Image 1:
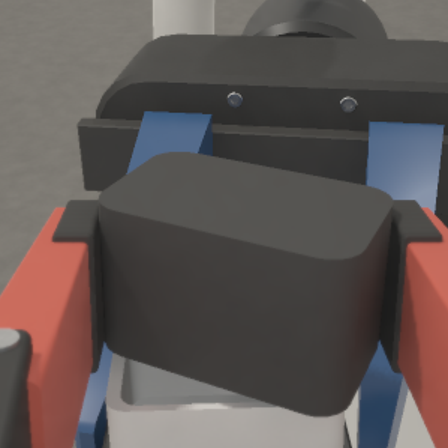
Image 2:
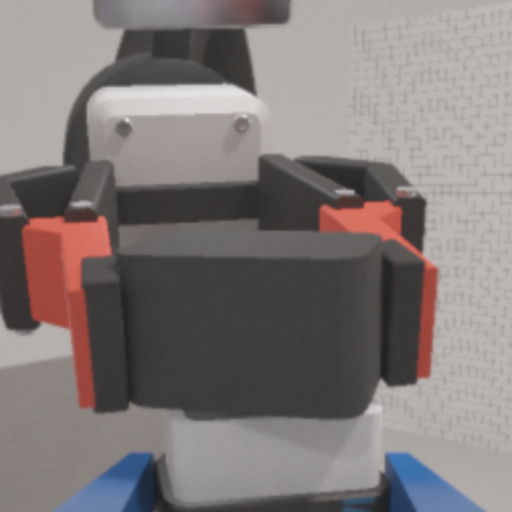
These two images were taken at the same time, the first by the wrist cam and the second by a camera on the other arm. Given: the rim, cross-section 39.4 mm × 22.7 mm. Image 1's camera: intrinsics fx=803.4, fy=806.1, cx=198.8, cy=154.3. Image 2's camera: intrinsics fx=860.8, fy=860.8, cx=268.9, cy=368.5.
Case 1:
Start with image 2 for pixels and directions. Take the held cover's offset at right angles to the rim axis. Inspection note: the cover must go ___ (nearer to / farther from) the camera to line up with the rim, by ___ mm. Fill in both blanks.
Farther from, 3 mm
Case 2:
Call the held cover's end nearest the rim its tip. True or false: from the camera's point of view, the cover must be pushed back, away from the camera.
True
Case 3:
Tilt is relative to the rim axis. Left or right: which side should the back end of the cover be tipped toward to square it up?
Right
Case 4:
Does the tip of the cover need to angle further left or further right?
Further left
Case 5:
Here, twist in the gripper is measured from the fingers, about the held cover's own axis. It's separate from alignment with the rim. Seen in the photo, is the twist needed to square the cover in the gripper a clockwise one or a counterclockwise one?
It's a counterclockwise twist.
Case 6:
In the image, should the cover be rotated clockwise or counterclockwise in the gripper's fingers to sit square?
counterclockwise
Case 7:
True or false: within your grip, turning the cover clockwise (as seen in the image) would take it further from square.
True
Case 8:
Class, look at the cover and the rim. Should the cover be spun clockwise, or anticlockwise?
anticlockwise
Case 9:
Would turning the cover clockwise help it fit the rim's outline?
No.
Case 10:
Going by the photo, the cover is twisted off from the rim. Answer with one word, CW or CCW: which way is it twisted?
CW
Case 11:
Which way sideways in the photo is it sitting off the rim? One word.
left
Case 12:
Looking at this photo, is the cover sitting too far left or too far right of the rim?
It's sitting too far left.
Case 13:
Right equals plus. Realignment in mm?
3 mm
